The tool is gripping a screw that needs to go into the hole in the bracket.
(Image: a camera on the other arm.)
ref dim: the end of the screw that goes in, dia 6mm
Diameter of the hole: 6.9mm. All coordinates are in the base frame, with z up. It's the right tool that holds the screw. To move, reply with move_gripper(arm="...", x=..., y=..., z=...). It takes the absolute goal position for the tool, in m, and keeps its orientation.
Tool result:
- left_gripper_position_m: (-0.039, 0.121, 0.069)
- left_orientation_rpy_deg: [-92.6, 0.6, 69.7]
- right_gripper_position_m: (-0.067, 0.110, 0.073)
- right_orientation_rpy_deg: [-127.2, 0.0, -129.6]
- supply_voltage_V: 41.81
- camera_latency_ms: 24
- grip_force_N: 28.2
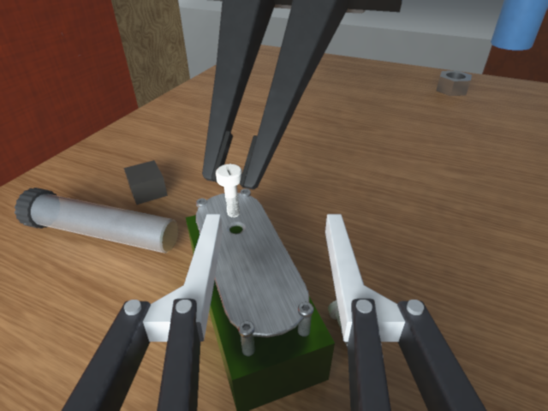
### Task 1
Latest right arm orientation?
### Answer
[-127.2, 0.0, -129.6]
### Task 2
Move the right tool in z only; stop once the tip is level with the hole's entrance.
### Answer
move_gripper(arm="right", x=-0.067, y=0.110, z=0.064)
